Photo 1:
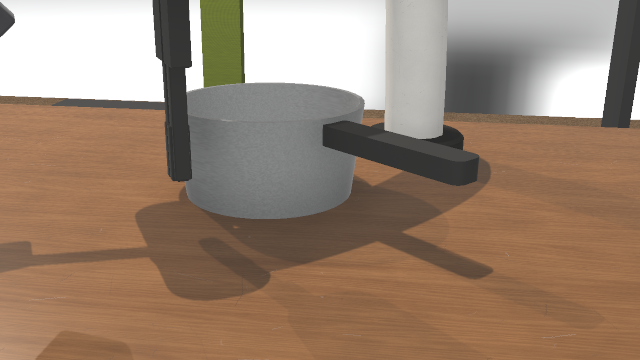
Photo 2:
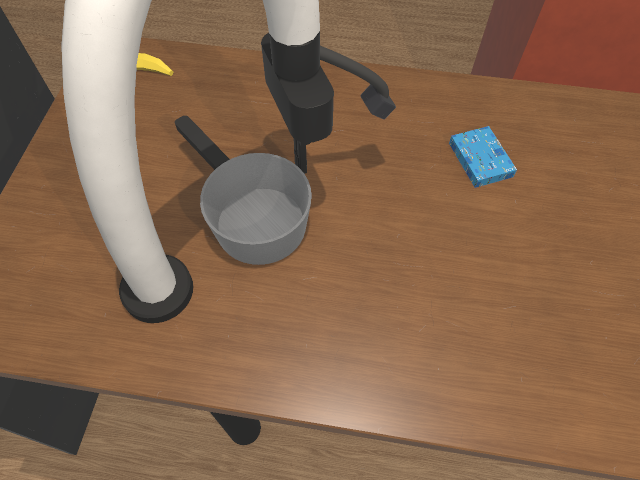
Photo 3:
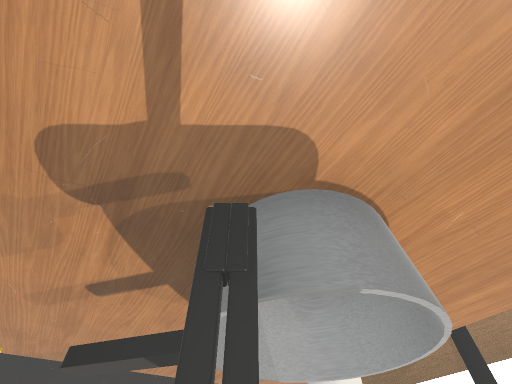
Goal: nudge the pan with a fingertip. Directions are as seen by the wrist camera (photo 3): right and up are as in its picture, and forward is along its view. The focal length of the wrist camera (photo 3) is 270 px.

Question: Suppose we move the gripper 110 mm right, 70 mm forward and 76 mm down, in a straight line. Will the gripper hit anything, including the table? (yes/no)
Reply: yes

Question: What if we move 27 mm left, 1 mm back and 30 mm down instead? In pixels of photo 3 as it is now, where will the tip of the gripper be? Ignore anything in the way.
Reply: (175, 273)

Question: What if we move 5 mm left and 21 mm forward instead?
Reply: (225, 208)

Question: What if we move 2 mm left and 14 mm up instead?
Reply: (227, 182)

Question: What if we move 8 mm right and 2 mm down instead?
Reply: (248, 216)
